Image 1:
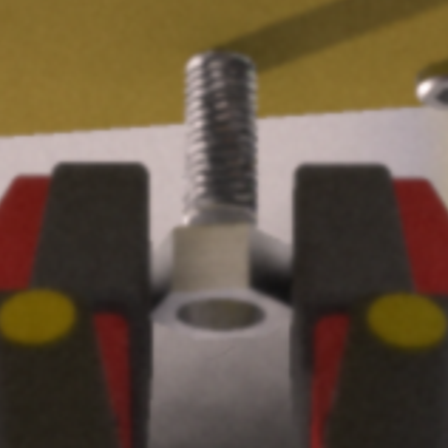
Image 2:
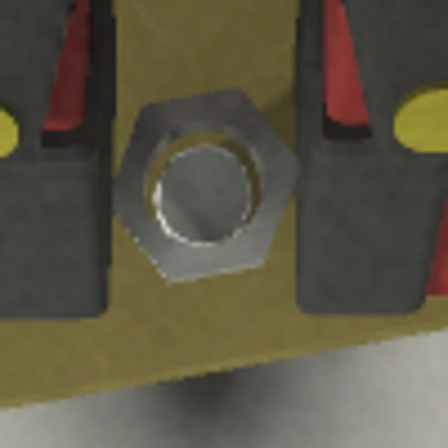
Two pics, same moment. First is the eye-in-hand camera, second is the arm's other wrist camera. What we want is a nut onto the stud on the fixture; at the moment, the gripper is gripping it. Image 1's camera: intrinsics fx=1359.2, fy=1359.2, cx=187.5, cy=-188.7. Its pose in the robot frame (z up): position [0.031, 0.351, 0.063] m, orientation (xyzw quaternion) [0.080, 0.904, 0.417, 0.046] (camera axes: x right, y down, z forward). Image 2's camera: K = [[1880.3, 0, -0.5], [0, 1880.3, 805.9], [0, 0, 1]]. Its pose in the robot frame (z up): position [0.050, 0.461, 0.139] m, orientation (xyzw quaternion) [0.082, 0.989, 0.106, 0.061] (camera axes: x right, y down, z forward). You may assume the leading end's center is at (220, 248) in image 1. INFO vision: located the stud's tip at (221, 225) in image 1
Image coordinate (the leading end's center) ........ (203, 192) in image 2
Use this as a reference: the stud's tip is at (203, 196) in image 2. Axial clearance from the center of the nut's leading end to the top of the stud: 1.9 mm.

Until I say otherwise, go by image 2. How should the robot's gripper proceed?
It's lined up and straight, so slide it straight on.
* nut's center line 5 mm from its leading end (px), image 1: (220, 313)
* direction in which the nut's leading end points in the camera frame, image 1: [0.02, -0.76, 0.65]
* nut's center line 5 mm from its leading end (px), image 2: (203, 184)
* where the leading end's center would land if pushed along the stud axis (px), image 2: (203, 195)
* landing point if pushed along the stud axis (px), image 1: (221, 225)
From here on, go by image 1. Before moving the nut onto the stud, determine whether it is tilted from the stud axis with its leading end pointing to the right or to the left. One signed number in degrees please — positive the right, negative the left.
0.0
